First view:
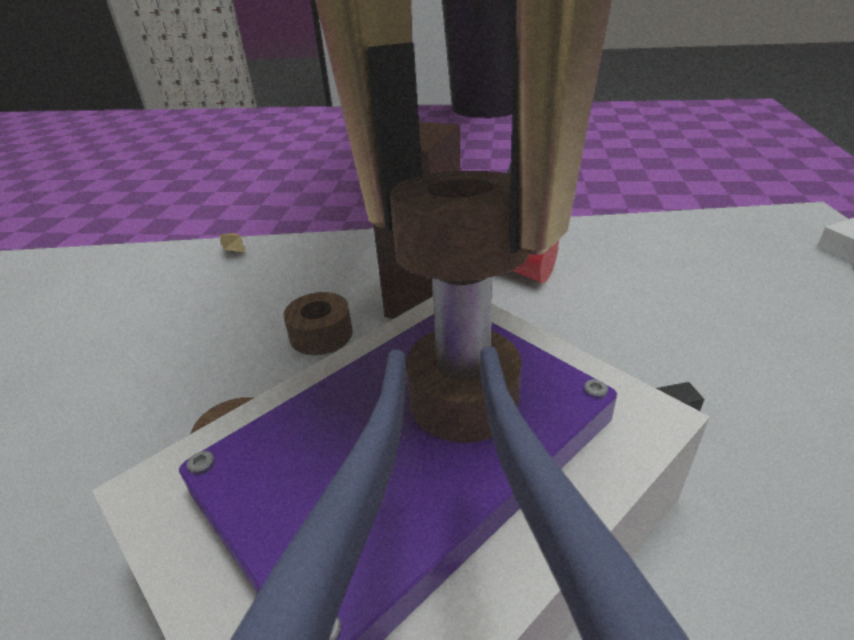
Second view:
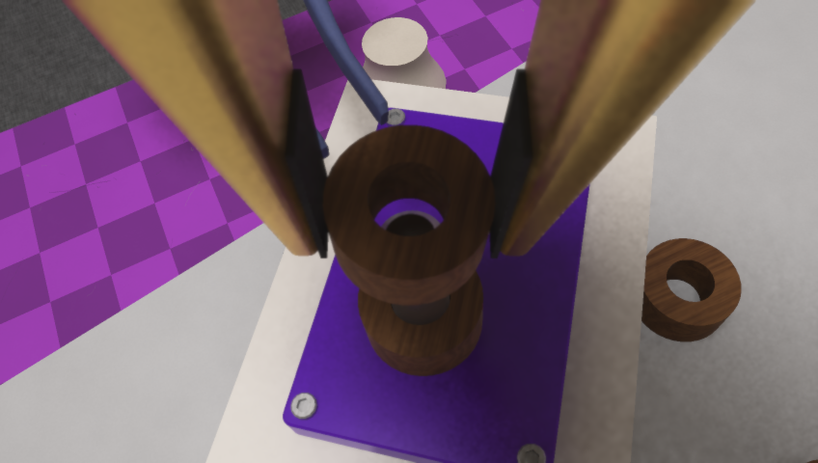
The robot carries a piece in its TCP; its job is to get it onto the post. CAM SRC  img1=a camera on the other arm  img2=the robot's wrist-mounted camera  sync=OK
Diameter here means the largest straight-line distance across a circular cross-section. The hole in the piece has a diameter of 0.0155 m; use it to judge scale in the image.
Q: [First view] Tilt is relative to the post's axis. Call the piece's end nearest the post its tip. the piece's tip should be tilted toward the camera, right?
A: no

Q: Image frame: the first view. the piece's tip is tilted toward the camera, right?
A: yes
